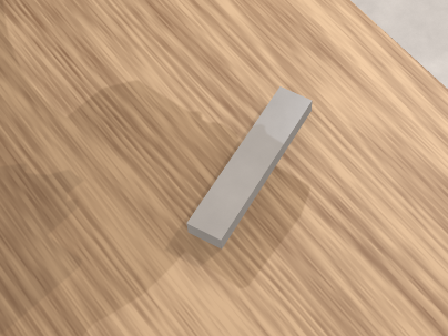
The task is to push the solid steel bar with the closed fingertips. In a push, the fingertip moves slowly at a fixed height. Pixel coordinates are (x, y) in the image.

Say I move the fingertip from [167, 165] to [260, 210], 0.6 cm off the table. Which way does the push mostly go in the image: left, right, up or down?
right

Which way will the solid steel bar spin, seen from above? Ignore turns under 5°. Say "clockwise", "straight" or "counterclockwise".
counterclockwise
